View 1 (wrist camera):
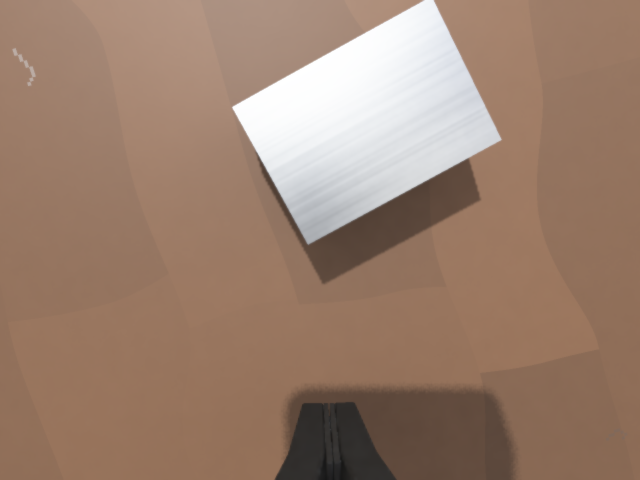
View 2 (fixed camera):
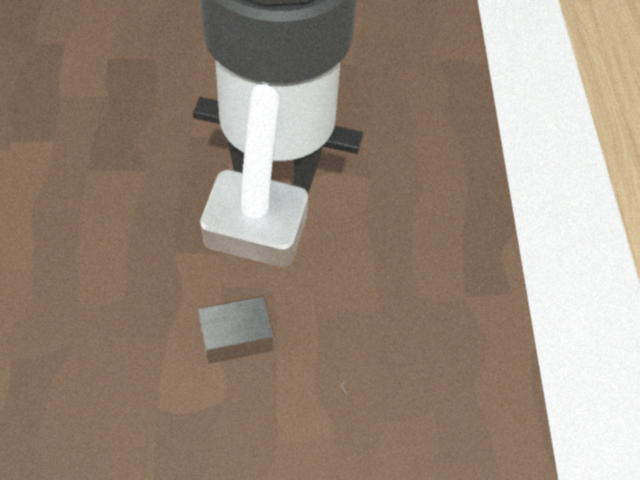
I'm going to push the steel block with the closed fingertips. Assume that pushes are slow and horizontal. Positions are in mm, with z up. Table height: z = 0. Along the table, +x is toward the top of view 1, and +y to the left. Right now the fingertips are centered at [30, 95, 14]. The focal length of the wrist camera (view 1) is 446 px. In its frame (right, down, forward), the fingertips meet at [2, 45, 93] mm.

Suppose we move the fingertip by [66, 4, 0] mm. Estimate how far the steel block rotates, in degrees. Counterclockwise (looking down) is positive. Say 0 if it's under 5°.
-50

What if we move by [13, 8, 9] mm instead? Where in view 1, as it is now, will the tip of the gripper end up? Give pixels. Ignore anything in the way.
[286, 415]

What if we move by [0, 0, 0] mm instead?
[329, 454]
